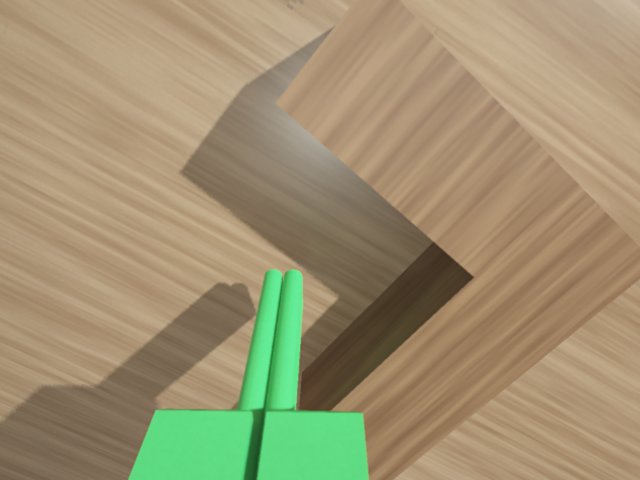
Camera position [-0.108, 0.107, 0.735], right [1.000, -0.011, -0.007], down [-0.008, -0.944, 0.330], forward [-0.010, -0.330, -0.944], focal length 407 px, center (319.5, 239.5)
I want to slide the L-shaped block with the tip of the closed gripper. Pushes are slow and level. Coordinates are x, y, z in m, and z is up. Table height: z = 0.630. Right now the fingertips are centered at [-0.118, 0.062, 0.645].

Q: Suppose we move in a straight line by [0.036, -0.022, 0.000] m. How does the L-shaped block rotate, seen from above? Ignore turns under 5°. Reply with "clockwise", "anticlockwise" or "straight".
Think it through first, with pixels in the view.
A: The push goes from [284, 290] to [425, 365].
In the view, it goes mostly right.
The center of mass is at [434, 262].
The push's line passes below the center of mass.
Pushing right, below the center of mass, turns it counterclockwise.
Answer: anticlockwise
